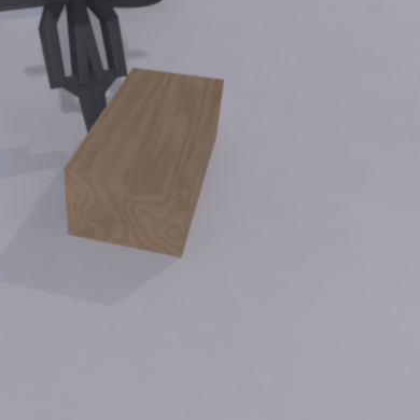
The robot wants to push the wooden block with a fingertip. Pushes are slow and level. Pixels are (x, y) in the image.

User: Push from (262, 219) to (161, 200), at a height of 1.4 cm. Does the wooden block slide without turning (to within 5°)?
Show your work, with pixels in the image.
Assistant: In the image, it goes mostly left.
The center of mass is at (153, 149). Projected to the push's height, it's at (153, 159).
The push's line passes below the center of mass.
Pushing left, below the center of mass, turns it clockwise.
Answer: No
